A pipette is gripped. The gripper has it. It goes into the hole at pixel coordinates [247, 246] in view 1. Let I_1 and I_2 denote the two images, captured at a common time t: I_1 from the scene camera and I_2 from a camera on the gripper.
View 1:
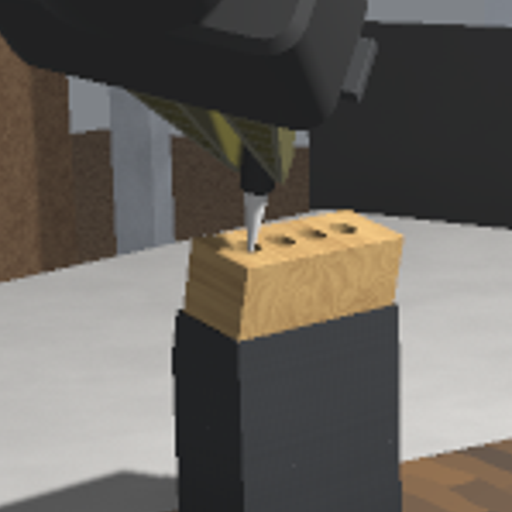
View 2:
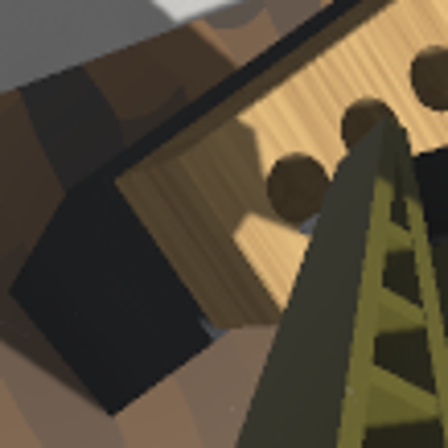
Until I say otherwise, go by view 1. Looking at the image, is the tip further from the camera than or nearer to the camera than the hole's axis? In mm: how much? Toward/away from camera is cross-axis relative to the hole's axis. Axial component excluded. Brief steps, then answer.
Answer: View 1: tip at (250, 252), hole at (247, 246)
View 2: tip at (304, 229), hole at (299, 188)
Let g be the gap along the axis, d the offset away from view 1's camera, and s the offset to the right in view 1
s ≈ 1.4 mm
In view 1 it looks -1.8 mm out along the axis: 0.94 g + 0.34 d = -1.8
In view 2 it looks 5.7 mm across the axis (down is positive): -0.92 d + 0.4 s = 5.7
Solving: g = 0.1 mm, d = -5.6 mm
So: 5.6 mm nearer
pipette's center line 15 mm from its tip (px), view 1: (254, 208)
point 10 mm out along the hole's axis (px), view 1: (250, 217)
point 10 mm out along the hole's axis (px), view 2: (333, 179)
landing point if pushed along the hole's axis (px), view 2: (303, 229)
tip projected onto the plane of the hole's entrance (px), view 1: (250, 253)
